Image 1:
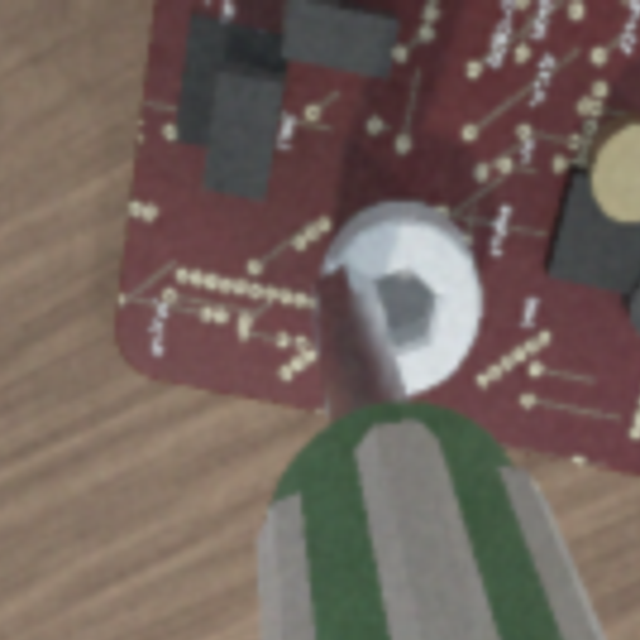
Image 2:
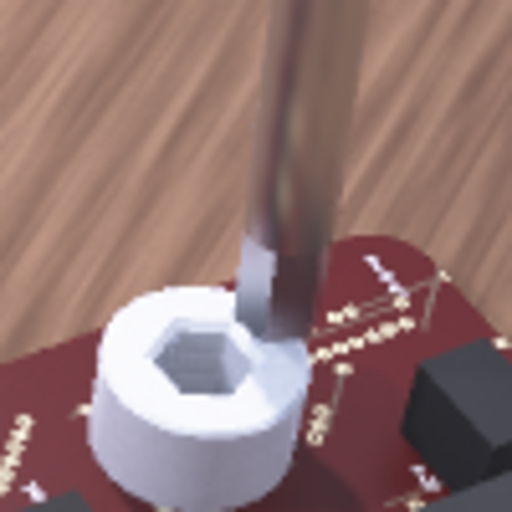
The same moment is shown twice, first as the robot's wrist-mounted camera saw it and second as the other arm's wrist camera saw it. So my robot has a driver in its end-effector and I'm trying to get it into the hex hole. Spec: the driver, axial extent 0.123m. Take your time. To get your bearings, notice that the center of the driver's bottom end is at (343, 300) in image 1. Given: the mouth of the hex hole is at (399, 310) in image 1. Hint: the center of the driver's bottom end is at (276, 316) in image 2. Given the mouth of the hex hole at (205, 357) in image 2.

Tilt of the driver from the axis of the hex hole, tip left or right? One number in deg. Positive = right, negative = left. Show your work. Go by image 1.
Tip at (343, 300)
50 mm back along its center line: (384, 487)
If it were straight, that would be at (344, 473)
The difference has a component of 40.6 px right
At about 14.29 px/mm, that's 40.6 / 14.29 = 2.8 mm
Its rear end leans asin(2.8 / 50) = 3° that way, so its tip points left
So: -3
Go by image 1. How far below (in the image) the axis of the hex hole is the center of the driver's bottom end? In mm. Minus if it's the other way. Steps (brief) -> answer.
Tip at (343, 300), hex hole at (399, 310)
Gap along the axis ≈ 2.1 mm
Pushed straight in, it lands at (343, 294)
Its miss has a component of 15.2 px up in the image
Scale that way ≈ 11.67 px/mm
Offset = 15.2 / 11.67 = 1.3 mm
So: -1.3
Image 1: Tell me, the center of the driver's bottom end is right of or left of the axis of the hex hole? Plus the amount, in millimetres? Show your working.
Tip at (343, 300), hex hole at (399, 310)
Gap along the axis ≈ 2.1 mm
Pushed straight in, it lands at (343, 294)
Its miss has a component of 56.9 px left
Scale that way ≈ 10.66 px/mm
Offset = 56.9 / 10.66 = 5.3 mm
So: 5.3 mm left
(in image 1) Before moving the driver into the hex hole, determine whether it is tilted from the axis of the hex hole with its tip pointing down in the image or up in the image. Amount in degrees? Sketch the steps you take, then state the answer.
Tip at (343, 300)
50 mm back along its center line: (384, 487)
If it were straight, that would be at (344, 473)
The difference has a component of 14.4 px down in the image
At about 14.72 px/mm, that's 14.4 / 14.72 = 1.0 mm
Its rear end leans asin(1.0 / 50) = 1° that way, so its tip points up in the image
So: 1° up
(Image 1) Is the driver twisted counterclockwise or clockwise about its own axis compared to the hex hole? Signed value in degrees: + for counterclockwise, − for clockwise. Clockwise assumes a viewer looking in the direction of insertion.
+10
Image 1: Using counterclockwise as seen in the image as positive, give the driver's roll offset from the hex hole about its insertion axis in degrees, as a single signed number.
10
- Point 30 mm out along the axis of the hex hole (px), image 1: (409, 402)
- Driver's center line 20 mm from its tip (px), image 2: (303, 121)
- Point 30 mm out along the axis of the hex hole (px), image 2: (265, 52)
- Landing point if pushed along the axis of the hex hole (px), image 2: (272, 336)
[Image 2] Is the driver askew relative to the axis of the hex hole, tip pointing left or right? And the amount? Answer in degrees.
3° right
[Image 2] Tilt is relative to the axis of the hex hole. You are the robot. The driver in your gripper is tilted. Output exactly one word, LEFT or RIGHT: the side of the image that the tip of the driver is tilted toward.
RIGHT
